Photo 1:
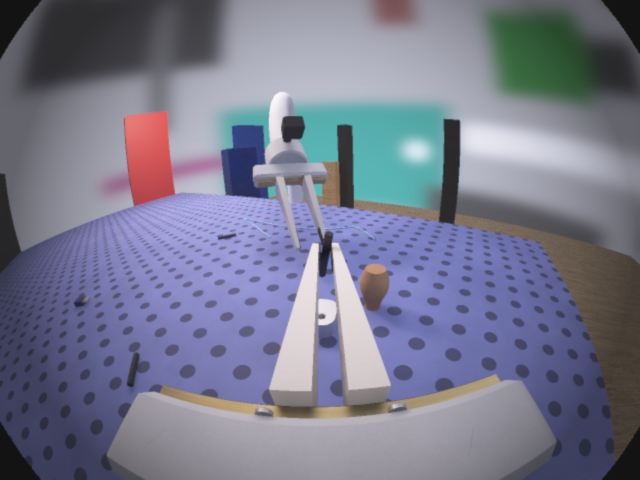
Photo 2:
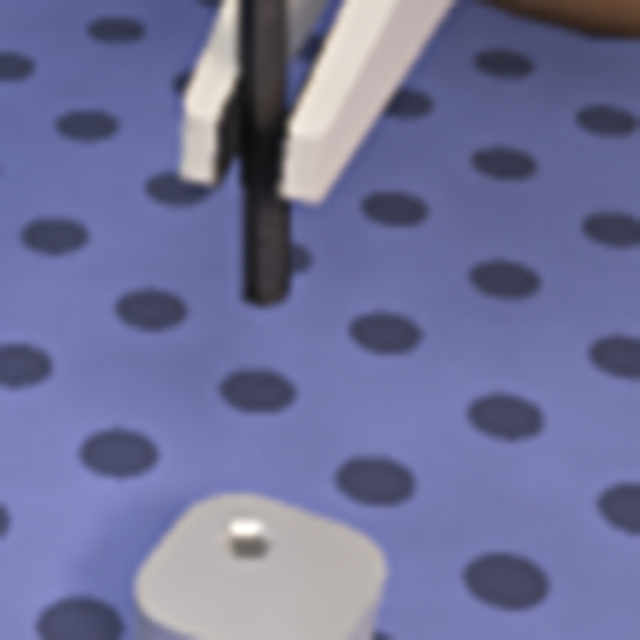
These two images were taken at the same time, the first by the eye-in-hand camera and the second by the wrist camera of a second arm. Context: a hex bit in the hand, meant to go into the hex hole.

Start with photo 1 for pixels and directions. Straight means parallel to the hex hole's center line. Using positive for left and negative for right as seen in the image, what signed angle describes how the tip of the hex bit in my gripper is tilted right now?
10°

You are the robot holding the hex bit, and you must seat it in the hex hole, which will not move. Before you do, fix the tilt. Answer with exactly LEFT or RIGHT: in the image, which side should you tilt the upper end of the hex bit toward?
LEFT

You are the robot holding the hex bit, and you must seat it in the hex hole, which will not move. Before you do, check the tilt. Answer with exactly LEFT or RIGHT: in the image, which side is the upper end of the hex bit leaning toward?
RIGHT

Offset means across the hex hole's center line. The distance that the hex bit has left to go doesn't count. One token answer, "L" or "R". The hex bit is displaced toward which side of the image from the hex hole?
R

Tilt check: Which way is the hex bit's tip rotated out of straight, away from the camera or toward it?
The tip is rotated 10° away from the camera.

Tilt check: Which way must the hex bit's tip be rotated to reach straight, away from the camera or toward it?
The tip must be rotated 10° toward the camera.
